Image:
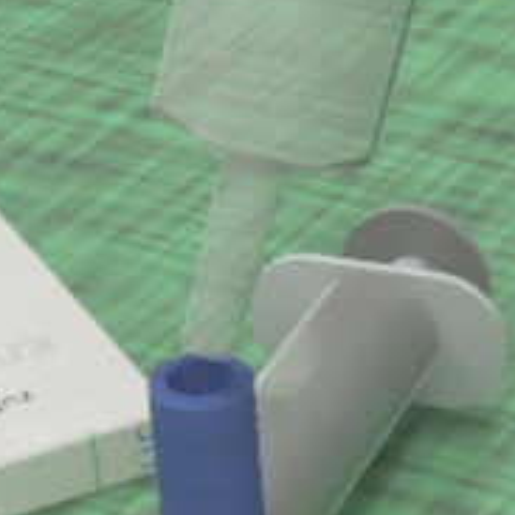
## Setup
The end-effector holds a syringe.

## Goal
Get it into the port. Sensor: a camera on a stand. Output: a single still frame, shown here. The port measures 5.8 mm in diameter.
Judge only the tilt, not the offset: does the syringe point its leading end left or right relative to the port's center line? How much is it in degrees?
19° left
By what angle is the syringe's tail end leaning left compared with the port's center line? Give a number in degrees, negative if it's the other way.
-19
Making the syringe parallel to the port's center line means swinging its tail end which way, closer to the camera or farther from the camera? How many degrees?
12° closer
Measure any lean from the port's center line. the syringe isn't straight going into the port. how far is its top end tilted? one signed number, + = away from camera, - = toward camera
+12°
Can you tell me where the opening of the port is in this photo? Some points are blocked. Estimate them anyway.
[200, 377]
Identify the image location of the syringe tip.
[207, 350]
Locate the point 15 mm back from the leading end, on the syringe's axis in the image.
[251, 175]
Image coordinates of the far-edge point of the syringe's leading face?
[204, 341]
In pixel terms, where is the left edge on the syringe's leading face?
[181, 344]
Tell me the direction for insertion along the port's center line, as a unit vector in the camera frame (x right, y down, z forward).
[0.08, 0.79, 0.61]
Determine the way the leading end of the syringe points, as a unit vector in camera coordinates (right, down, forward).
[-0.23, 0.88, 0.41]
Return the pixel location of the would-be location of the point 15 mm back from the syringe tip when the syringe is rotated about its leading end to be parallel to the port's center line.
[192, 186]
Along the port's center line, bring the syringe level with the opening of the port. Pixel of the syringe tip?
[210, 382]
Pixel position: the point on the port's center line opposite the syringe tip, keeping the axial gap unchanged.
[197, 345]
